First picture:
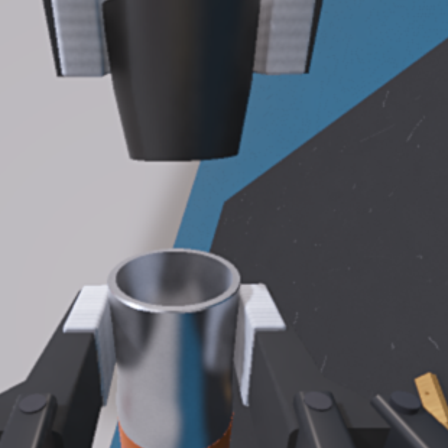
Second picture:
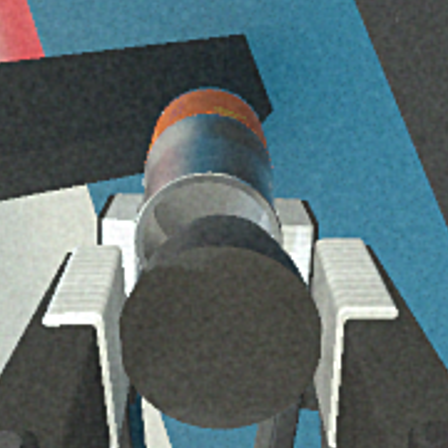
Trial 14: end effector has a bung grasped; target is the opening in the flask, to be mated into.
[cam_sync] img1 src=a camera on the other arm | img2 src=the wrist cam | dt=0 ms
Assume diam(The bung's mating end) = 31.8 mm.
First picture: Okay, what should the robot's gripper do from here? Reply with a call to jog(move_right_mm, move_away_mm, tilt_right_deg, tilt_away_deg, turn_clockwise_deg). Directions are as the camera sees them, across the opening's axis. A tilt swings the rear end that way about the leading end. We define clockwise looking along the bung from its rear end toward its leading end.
jog(-2.6, -6.3, 2, -6, 0)
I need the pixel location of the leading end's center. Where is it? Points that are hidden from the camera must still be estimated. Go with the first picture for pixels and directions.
(183, 155)
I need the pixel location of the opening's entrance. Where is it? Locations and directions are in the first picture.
(174, 275)
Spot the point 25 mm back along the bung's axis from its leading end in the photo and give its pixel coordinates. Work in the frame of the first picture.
(180, 32)
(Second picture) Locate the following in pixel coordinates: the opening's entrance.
(207, 244)
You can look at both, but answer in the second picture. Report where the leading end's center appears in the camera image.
(221, 277)
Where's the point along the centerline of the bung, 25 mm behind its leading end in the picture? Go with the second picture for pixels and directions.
(220, 331)
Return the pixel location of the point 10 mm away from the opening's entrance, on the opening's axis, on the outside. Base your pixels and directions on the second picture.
(207, 261)
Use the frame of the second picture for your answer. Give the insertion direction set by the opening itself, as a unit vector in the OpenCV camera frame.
[0.01, -0.47, 0.88]
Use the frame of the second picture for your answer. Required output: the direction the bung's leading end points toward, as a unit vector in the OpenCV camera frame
[0.03, -0.38, 0.93]
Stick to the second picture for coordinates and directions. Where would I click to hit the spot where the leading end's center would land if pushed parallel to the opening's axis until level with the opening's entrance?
(219, 221)
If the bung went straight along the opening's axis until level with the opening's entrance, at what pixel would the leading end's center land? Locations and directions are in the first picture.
(183, 265)
